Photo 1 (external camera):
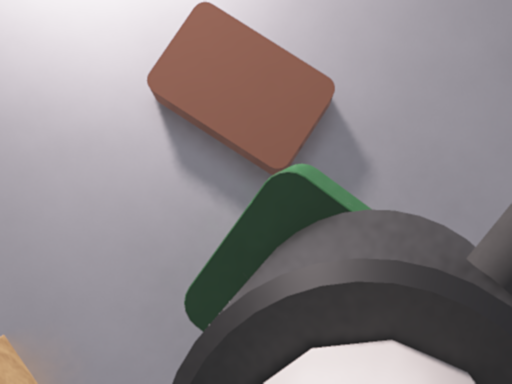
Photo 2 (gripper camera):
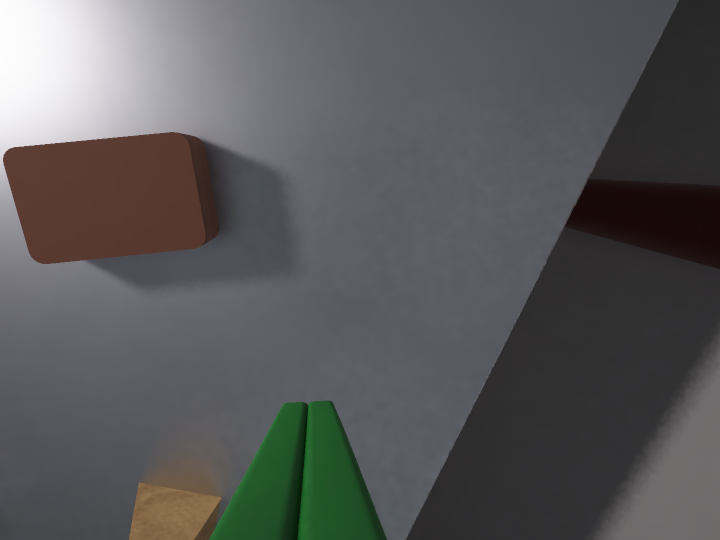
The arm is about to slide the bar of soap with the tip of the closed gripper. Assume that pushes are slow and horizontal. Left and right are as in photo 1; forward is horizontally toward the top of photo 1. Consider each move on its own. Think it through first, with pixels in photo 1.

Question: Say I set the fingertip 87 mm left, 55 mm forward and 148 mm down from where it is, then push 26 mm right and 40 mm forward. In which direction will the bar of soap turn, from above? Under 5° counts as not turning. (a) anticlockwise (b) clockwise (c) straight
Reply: Center of mass: (241, 90)
Path: (187, 180) to (233, 111)
Looking along the push, its line passes 2 mm right of the center of mass.
That leaves almost no lever to turn it.
Answer: c

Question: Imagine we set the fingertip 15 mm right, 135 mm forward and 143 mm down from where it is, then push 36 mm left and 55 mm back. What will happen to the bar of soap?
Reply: Center of mass: (241, 90)
Path: (364, 39) to (302, 134)
Looking along the push, its line passes 43 mm left of the center of mass.
Pushing on the left turns it clockwise.
Answer: It slides, and turns clockwise by about 35° (seen from above).

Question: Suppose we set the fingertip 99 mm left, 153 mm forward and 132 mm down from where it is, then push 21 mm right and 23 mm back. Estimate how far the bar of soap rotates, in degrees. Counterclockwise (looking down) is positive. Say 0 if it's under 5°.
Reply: Center of mass: (241, 90)
Path: (165, 4) to (202, 43)
Looking along the push, its line passes 1 mm left of the center of mass.
That leaves almost no lever to turn it.
Answer: 0

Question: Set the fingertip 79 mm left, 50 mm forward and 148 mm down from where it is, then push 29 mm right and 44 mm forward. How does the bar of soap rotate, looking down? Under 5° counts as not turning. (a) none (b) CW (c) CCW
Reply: Center of mass: (241, 90)
Path: (201, 187) to (252, 112)
Looking along the push, its line passes 11 mm right of the center of mass.
Pushing on the right turns it counterclockwise.
Answer: c

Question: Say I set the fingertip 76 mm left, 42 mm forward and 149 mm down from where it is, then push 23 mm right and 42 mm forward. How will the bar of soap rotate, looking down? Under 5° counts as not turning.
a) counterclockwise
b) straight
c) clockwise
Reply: Center of mass: (241, 90)
Path: (205, 203) to (247, 130)
Looking along the push, its line passes 13 mm right of the center of mass.
Pushing on the right turns it counterclockwise.
Answer: a
